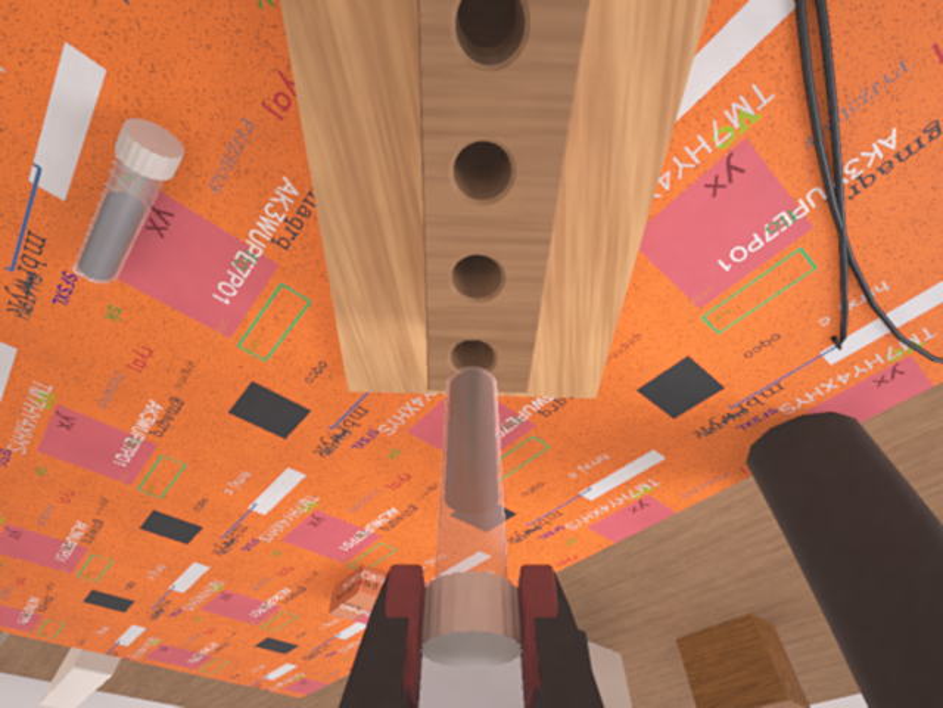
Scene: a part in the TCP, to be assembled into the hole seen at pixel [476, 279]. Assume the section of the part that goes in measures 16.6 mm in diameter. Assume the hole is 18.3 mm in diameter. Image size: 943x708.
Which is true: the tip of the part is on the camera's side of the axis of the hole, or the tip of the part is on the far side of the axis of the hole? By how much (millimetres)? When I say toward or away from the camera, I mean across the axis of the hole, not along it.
19.4 mm to the far side

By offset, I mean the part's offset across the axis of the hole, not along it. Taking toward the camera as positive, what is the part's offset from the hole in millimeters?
-19.4 mm

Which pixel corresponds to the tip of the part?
(471,383)

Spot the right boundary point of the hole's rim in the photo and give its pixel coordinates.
(502,278)

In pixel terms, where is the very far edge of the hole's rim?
(476,300)

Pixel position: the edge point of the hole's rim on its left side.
(451,279)

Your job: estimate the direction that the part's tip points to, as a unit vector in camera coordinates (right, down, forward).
[0.00, -0.64, 0.77]

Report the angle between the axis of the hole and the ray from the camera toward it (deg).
31

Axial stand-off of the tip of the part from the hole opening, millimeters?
33.9 mm

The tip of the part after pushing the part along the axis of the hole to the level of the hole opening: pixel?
(471,322)

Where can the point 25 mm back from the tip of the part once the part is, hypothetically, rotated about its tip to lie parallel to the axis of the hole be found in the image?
(471,442)
